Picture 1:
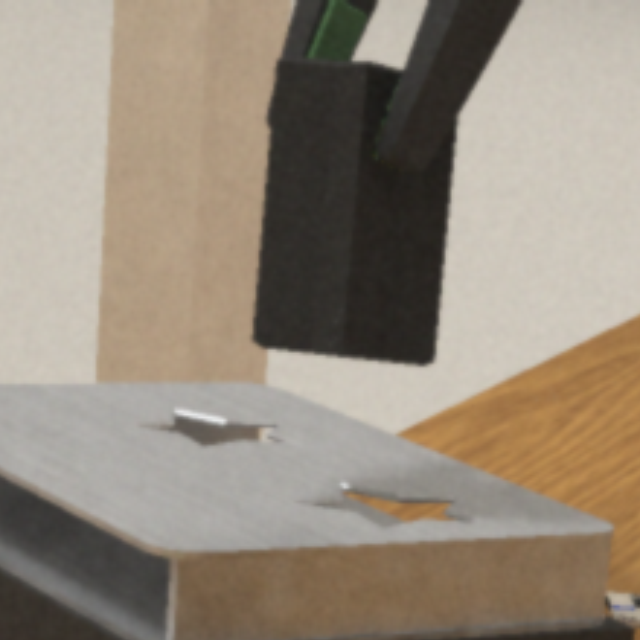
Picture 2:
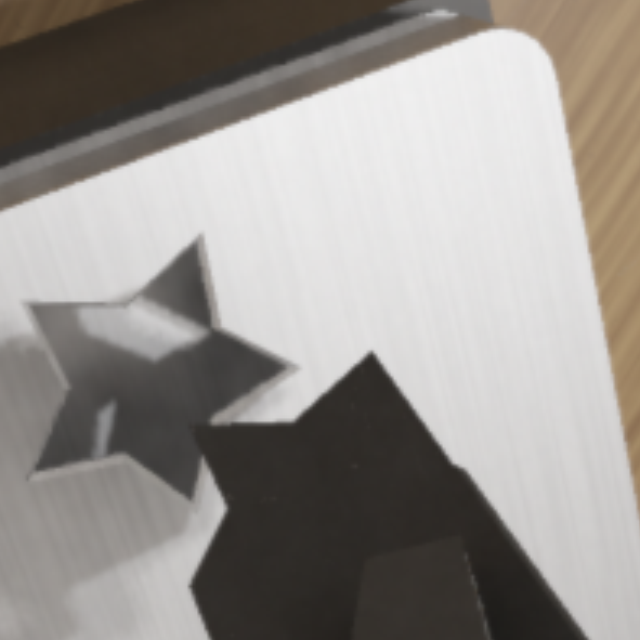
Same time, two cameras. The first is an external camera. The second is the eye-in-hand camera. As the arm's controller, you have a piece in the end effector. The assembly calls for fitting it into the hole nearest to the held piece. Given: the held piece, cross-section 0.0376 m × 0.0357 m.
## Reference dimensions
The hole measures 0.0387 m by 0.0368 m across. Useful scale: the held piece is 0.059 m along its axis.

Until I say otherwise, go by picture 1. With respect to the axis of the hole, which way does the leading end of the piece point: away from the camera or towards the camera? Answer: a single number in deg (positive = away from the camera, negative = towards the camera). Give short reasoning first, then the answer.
If it were straight, the piece would be seen about 80° from end-on
It's seen about 90° from end-on
Its back end leans 90 - 80 = 10° away from the camera, so its leading end points towards the camera
Answer: -10
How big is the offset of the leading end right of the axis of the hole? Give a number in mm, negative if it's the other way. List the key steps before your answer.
Leading end at (344, 357), hole at (392, 505)
Gap along the axis ≈ 30.4 mm
Pushed straight in, it lands at (333, 499)
Its miss has a component of 59.3 px left
Scale that way ≈ 4.78 px/mm
Offset = 59.3 / 4.78 = 12.4 mm
Answer: -12.4
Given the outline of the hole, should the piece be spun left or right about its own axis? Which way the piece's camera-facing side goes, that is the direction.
left
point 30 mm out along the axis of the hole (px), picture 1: (403, 365)
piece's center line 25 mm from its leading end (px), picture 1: (355, 236)
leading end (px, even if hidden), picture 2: (312, 484)
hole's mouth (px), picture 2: (152, 382)
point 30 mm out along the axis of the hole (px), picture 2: (219, 467)
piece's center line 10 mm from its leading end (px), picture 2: (338, 530)
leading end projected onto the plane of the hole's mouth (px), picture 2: (234, 397)
